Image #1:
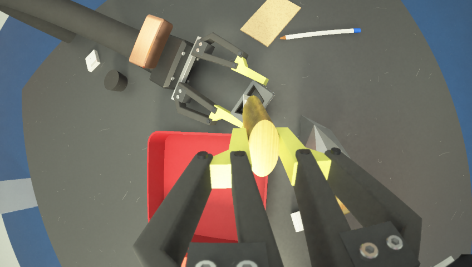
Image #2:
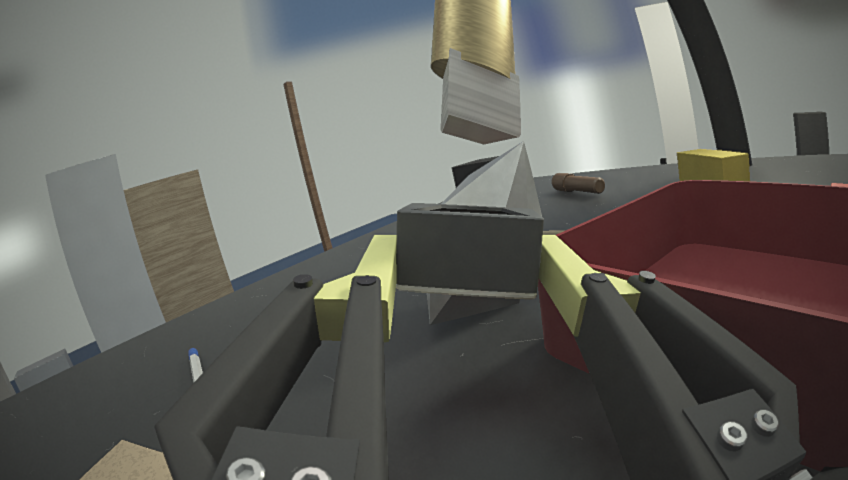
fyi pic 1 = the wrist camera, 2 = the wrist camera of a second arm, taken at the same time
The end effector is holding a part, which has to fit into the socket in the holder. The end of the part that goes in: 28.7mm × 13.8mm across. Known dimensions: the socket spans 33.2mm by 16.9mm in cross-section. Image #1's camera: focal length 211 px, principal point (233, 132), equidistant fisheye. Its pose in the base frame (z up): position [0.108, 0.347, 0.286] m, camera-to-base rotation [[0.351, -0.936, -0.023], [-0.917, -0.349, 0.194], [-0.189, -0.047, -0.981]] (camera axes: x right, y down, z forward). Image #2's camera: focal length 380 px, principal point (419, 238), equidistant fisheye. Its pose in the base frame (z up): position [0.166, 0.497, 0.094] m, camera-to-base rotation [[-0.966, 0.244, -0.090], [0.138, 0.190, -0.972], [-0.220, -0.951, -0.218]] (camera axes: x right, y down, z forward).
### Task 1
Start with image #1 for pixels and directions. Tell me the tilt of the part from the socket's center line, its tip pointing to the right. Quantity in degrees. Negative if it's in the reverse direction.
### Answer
-16

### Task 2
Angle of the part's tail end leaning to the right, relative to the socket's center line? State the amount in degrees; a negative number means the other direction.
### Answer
16

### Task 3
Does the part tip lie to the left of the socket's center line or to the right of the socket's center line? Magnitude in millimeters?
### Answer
right, 4.6 mm

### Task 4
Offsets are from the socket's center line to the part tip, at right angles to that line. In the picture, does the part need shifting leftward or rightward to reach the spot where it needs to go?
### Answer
It needs shifting leftward.

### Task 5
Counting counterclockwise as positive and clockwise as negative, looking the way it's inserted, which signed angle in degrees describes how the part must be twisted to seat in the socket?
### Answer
-34°

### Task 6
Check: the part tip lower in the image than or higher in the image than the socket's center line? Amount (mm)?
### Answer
lower, 3.2 mm

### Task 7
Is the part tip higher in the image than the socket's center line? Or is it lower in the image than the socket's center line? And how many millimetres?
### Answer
lower, 3.2 mm

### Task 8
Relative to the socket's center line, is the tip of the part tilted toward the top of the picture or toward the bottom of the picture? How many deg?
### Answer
up, 10°

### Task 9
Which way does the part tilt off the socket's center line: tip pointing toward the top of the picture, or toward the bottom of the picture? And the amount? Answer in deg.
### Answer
up, 10°
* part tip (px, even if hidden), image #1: (250, 109)
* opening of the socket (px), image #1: (251, 103)
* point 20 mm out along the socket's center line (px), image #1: (247, 105)
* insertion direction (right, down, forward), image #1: [0.27, -0.19, 0.94]
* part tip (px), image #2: (474, 132)
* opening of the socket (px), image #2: (471, 209)
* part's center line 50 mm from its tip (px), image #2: (475, 17)
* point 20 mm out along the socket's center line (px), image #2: (473, 146)
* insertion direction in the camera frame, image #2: [-0.03, 0.98, 0.19]
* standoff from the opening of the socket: 24.8 mm
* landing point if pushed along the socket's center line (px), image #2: (471, 207)
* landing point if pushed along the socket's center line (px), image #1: (255, 107)
